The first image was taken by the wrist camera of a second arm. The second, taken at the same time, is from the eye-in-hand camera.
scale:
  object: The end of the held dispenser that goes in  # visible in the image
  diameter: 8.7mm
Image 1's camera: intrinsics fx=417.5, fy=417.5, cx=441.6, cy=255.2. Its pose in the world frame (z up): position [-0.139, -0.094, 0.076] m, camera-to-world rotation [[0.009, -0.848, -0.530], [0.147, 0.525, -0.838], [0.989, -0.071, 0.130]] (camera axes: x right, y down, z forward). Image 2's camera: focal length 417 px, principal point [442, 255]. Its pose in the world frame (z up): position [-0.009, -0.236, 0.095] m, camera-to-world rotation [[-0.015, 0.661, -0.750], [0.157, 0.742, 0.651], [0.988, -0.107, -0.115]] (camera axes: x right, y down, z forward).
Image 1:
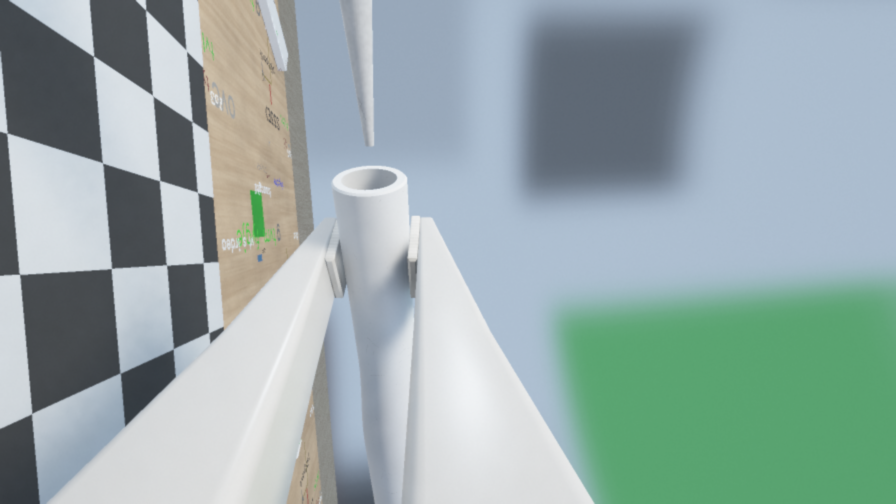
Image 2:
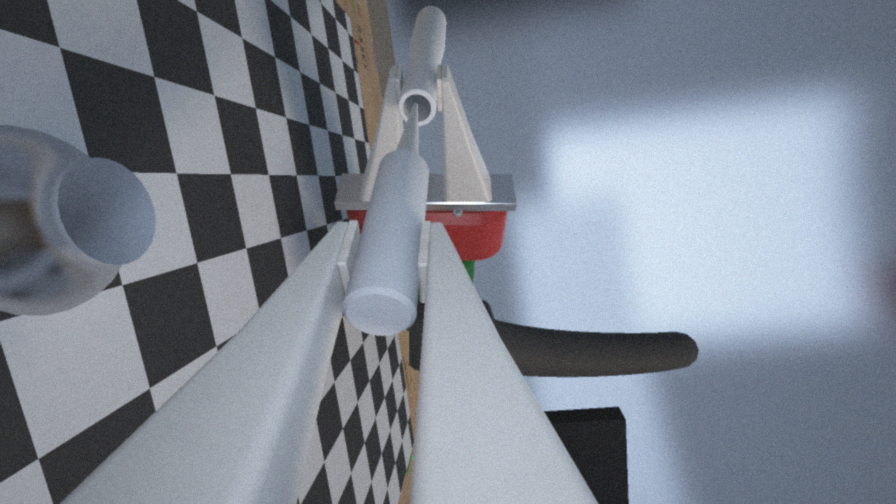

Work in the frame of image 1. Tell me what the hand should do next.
Move the held dispenser 4 mm nearer to the camera. Then push it straight in.
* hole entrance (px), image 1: [369, 178]
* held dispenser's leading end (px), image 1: [369, 145]
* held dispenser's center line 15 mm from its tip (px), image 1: [361, 63]
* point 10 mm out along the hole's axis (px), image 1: [364, 128]
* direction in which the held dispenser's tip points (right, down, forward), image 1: [0.00, 0.84, 0.54]
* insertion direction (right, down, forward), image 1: [0.00, 0.84, 0.54]
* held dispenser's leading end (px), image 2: [415, 105]
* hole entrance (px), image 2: [417, 108]
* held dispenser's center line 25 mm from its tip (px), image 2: [410, 135]
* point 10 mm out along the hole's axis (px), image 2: [415, 119]
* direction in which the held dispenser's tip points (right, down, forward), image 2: [0.02, -0.67, 0.74]
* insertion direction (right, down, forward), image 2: [0.02, -0.67, 0.74]
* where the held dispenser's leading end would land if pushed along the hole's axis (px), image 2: [416, 99]
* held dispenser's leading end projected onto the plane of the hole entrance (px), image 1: [372, 171]

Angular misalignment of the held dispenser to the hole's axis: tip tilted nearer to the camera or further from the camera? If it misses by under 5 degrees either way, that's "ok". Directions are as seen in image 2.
ok

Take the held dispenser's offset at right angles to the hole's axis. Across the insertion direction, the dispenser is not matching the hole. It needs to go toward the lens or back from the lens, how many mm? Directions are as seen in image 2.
Back from the lens, 4 mm.

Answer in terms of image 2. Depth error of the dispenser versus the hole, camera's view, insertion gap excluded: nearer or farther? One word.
nearer
